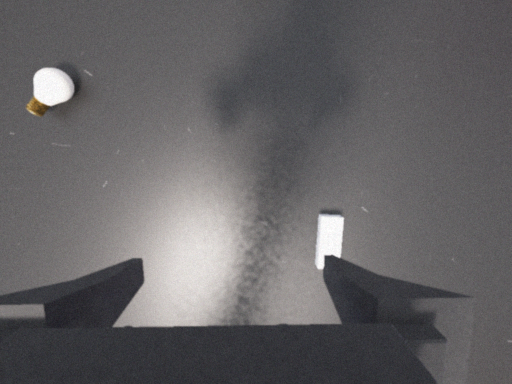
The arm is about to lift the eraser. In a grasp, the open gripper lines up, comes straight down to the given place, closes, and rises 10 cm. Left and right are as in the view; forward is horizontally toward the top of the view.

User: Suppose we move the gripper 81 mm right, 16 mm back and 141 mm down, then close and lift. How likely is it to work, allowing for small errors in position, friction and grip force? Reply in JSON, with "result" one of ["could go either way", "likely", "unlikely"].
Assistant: {"result": "likely"}

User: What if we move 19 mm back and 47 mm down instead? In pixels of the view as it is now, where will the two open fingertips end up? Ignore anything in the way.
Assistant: (178, 265) and (303, 263)

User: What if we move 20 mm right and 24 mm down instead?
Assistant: (200, 250) and (349, 247)

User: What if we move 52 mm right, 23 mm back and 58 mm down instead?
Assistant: (259, 264) and (377, 262)

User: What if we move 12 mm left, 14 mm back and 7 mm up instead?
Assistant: (110, 307) and (297, 304)

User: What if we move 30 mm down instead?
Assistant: (167, 245) and (309, 243)

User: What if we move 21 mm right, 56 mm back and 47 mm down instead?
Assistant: (213, 319) and (335, 317)

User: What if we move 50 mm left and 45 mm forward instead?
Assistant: (17, 168) and (205, 163)
